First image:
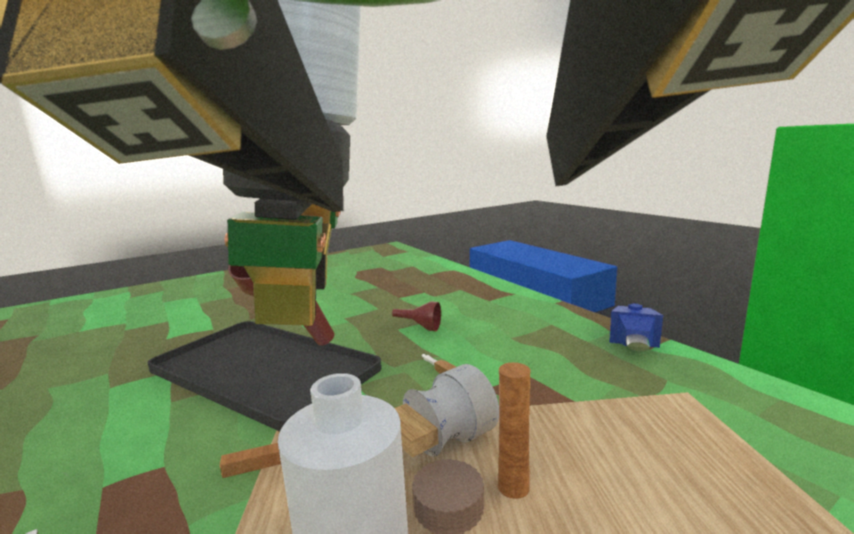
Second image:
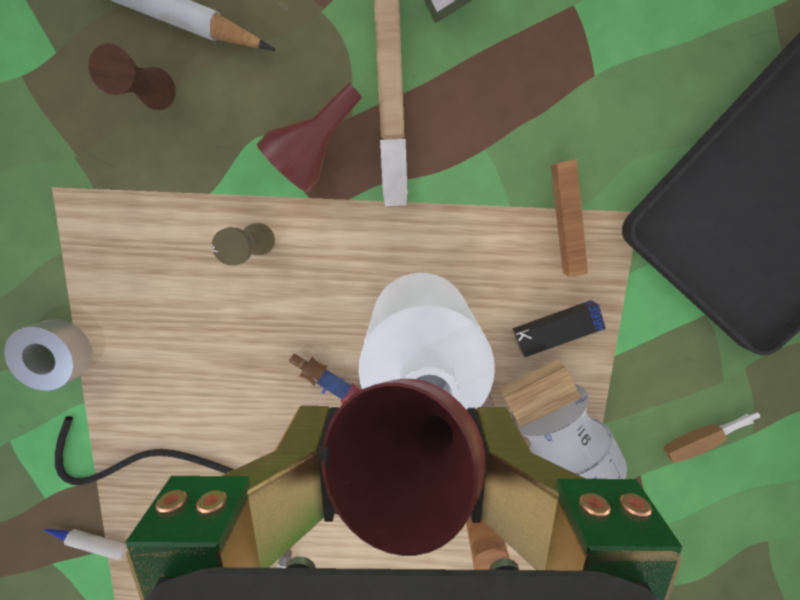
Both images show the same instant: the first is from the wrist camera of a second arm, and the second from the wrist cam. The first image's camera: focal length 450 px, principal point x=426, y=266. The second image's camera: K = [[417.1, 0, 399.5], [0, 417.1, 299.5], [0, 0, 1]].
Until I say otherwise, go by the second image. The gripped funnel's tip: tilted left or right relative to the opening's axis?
right
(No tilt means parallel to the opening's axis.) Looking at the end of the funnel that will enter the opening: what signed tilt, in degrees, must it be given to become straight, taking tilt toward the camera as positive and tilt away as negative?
21.8°
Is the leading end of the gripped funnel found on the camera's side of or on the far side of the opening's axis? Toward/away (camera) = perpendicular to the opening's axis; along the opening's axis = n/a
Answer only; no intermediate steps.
camera's side
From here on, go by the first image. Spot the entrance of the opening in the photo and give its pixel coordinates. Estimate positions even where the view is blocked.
x=335, y=385
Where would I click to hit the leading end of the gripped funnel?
x=325, y=337
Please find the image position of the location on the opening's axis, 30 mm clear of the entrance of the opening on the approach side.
x=329, y=334
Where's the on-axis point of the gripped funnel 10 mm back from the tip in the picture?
x=317, y=325
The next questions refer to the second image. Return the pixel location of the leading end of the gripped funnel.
x=455, y=418
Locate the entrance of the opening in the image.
x=429, y=396
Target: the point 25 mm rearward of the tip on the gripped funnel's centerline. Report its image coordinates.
x=437, y=432
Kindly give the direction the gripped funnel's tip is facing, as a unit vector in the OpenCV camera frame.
[0.35, 0.08, 0.93]
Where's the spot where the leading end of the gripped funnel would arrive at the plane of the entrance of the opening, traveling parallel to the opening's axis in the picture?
x=449, y=388
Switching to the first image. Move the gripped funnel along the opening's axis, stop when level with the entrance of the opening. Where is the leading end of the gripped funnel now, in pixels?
x=330, y=378
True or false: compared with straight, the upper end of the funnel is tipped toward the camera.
True
